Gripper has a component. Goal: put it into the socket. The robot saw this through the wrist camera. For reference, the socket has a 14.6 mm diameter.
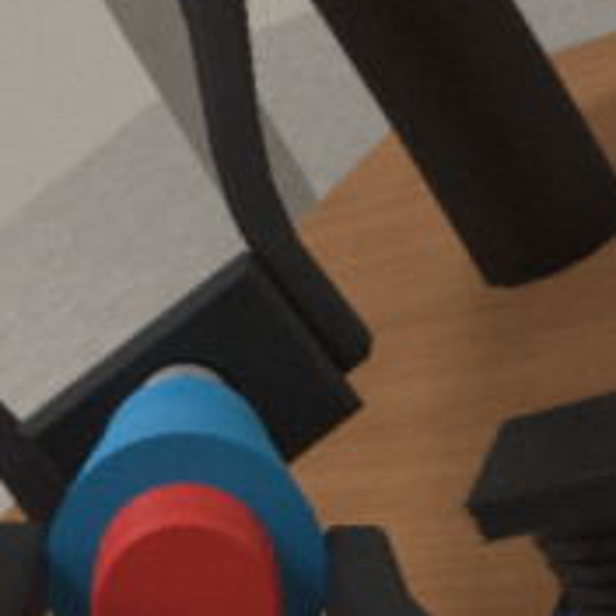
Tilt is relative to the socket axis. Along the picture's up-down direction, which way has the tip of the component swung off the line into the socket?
Upward
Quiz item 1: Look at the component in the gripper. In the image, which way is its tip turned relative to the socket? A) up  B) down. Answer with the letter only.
A
